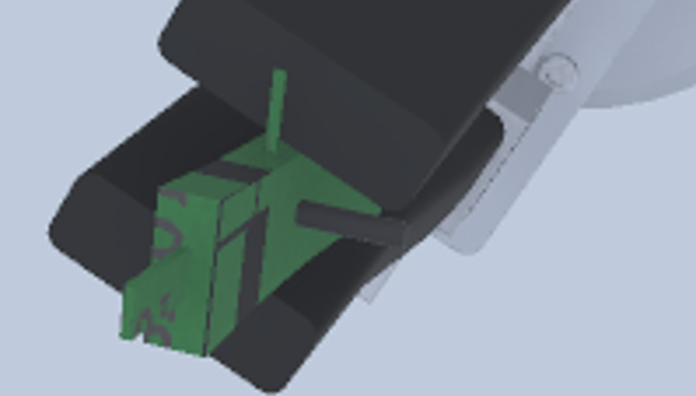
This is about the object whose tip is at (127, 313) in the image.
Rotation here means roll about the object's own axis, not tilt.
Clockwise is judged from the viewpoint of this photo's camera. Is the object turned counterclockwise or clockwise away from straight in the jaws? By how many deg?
25° counterclockwise

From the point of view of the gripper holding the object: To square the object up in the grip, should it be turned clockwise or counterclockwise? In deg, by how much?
25° counterclockwise
